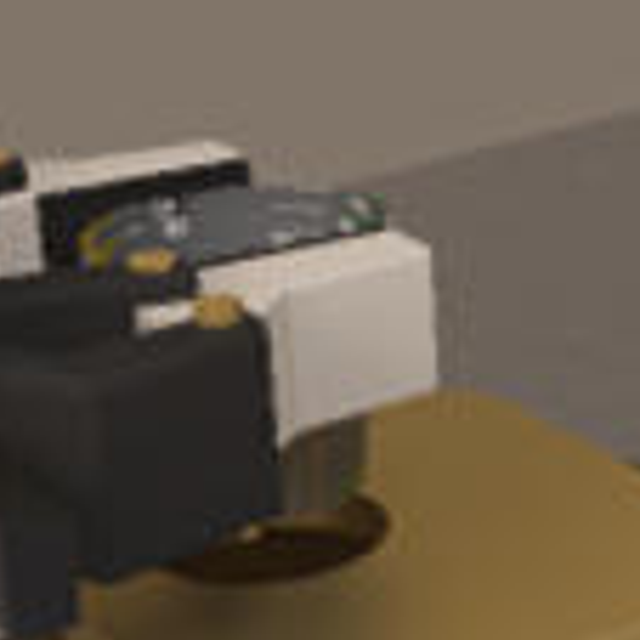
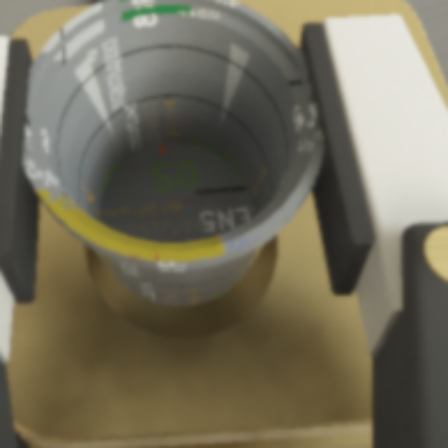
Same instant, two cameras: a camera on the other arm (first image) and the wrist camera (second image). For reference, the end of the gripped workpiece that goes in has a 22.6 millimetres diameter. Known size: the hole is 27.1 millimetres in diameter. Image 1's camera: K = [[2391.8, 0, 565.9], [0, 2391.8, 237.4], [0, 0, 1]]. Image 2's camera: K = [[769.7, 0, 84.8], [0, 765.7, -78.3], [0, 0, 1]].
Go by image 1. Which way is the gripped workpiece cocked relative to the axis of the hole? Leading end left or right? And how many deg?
0.0°
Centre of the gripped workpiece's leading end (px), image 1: (261, 482)
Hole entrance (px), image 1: (266, 531)
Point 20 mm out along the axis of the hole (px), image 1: (252, 359)
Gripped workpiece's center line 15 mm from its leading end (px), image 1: (250, 352)
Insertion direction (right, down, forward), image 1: [0.04, 0.95, 0.30]
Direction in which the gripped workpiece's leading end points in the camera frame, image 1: [0.04, 0.95, 0.30]
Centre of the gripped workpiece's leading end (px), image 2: (175, 216)
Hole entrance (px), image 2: (179, 233)
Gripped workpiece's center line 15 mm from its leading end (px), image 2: (172, 165)
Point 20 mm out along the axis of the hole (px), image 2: (174, 167)
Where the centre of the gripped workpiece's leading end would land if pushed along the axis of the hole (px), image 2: (177, 233)
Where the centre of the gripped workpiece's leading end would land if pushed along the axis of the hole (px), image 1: (265, 530)
